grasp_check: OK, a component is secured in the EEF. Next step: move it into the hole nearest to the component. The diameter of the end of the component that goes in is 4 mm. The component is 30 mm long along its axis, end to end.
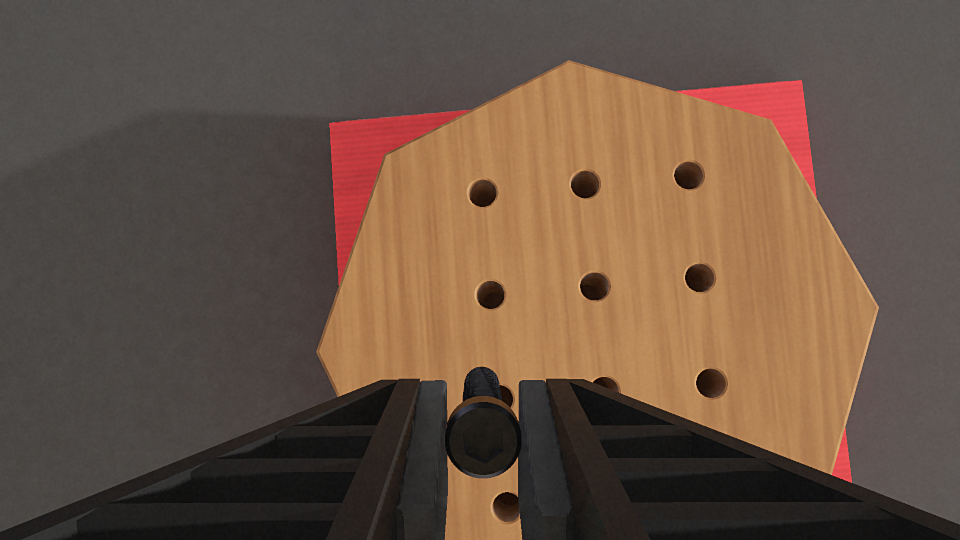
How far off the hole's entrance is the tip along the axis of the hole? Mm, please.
Unclear when looking along the axis: probably 24 to 38 mm. A side view would settle it.

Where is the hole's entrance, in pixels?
(498, 399)

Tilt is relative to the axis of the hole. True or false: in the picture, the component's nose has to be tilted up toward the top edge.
False

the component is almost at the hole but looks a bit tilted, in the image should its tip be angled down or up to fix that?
its tip should be angled down.

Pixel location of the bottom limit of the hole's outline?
(498, 414)

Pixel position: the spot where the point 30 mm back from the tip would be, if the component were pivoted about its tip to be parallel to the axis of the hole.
(461, 383)

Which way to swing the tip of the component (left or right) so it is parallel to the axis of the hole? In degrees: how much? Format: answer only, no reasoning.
Right, 3°

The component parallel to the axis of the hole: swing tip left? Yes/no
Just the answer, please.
No

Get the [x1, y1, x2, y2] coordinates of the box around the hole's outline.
[484, 384, 513, 414]

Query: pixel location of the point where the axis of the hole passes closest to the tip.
(487, 405)

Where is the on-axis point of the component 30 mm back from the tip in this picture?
(483, 441)

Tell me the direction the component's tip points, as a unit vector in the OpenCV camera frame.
[0.00, -0.03, 1.00]

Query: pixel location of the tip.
(481, 383)

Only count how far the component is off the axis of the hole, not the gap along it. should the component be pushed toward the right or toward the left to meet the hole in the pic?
toward the right

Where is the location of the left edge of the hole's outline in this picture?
(484, 399)

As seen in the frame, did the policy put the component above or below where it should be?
Above

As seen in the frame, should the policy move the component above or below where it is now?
Below

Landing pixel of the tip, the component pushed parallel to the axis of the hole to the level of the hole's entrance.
(493, 382)

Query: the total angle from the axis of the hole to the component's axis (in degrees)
9°
